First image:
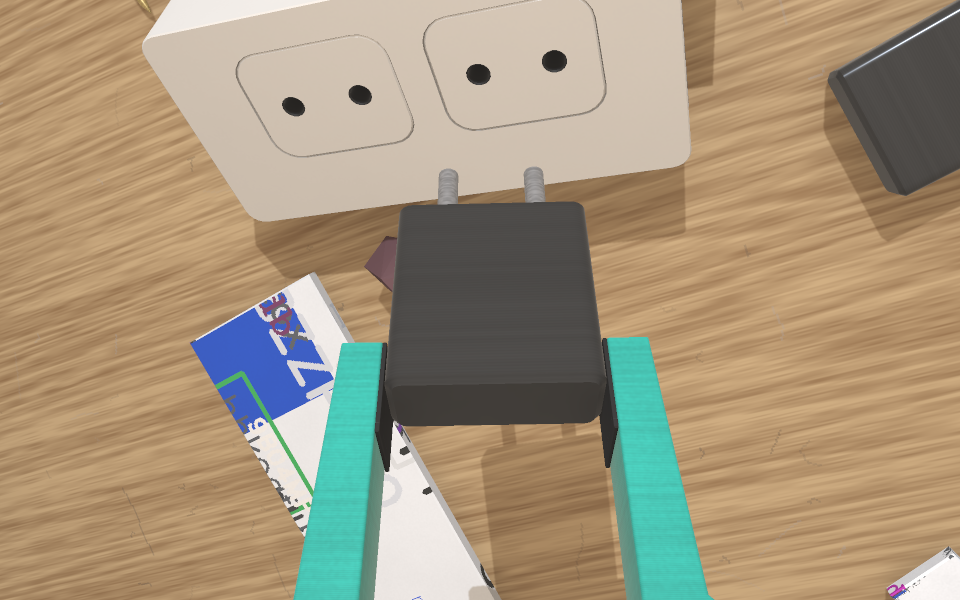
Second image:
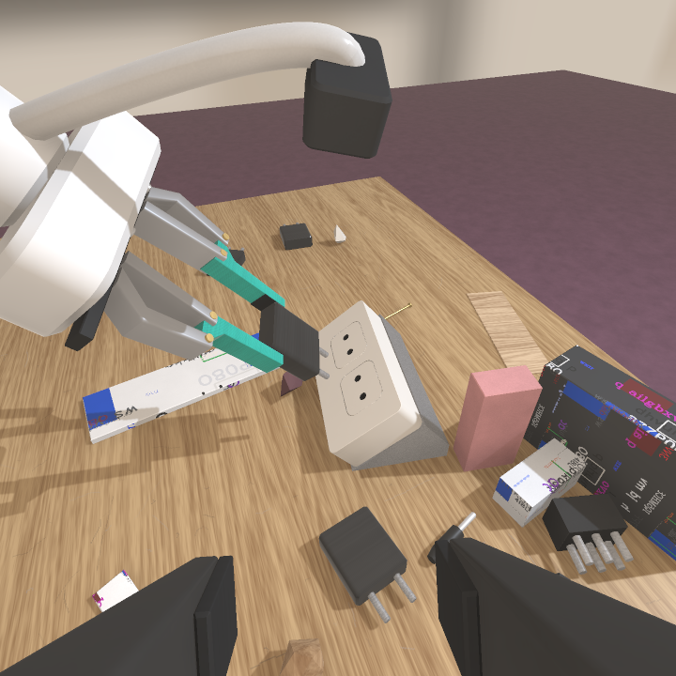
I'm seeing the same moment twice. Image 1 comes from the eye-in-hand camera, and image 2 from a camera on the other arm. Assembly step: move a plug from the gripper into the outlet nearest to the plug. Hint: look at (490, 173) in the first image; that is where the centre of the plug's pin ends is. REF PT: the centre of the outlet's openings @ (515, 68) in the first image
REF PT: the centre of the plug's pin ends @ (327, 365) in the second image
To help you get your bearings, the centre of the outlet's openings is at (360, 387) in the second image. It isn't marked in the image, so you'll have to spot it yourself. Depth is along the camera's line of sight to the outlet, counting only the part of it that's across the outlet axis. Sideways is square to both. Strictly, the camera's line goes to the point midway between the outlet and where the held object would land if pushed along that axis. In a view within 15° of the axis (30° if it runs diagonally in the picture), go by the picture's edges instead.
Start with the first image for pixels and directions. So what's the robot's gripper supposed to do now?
Tilt the plug's back end 6° left, pivoting on its tip. Twist it 13° counterclockwise, as seen from its back end. Shift the plug 2.9 mm right and 6.6 mm towards the camera. Then push it straight in.
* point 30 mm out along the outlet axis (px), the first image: (507, 146)
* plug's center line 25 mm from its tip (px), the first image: (492, 255)
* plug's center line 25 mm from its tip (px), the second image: (304, 351)
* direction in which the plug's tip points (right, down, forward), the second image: [0.63, 0.45, 0.64]
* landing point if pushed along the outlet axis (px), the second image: (353, 386)
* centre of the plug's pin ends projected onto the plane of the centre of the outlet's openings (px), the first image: (501, 89)
